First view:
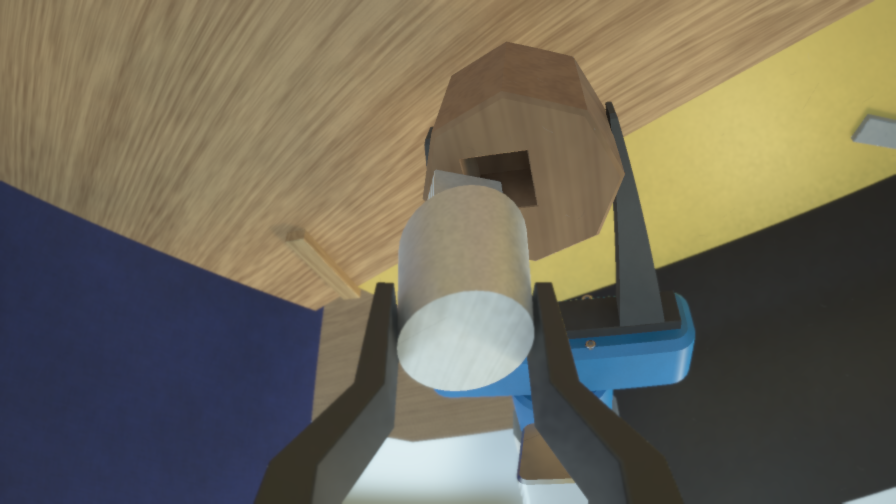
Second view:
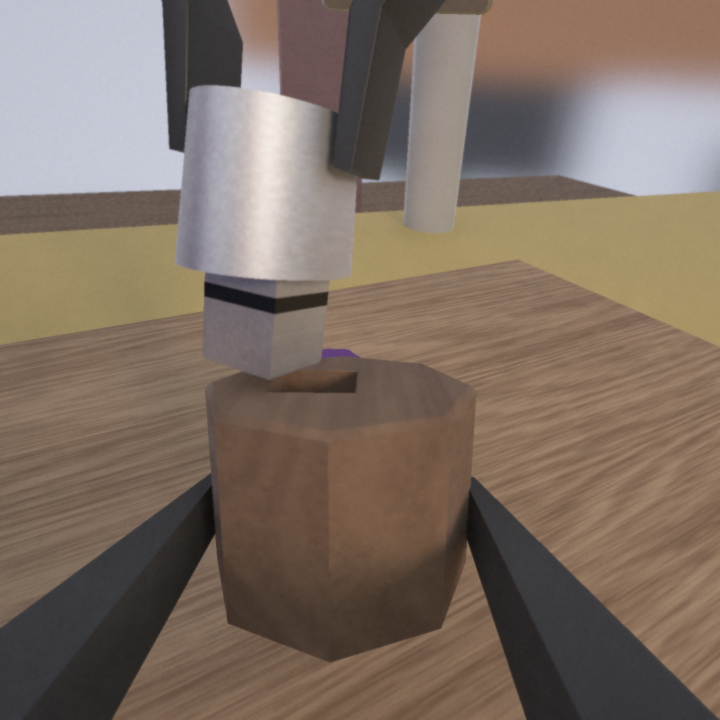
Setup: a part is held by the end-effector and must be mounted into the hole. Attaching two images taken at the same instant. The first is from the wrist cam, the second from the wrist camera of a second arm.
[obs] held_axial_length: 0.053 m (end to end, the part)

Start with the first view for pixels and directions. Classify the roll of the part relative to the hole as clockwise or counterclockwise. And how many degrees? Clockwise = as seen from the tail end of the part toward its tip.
clockwise, 27.4°
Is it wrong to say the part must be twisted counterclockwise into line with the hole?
No
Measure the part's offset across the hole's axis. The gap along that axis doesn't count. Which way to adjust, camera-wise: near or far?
Near.
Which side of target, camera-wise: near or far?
Far.
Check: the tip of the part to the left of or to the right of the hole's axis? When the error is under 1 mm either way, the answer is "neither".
left
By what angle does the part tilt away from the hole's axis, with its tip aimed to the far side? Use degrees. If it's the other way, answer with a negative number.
-1.0
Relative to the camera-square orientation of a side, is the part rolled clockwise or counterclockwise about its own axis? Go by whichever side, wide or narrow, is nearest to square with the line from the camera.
clockwise
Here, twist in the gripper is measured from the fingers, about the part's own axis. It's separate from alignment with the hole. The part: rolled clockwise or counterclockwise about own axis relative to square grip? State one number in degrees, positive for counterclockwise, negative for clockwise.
-12.7
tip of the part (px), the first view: [460, 200]
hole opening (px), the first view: [499, 183]
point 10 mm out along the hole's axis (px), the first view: [498, 202]
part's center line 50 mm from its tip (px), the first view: [464, 337]
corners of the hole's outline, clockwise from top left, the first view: [460, 159], [527, 150], [537, 205], [474, 212]
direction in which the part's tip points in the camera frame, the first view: [0.00, -0.70, 0.72]
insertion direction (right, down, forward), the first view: [0.13, -0.67, 0.73]
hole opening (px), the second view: [315, 380]
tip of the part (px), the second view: [263, 361]
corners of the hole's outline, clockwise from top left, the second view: [281, 369], [357, 370], [355, 392], [264, 391]
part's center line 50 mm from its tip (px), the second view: [280, 129]
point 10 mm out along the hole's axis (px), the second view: [314, 339]
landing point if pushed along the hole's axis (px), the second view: [264, 380]
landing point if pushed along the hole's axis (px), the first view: [462, 190]
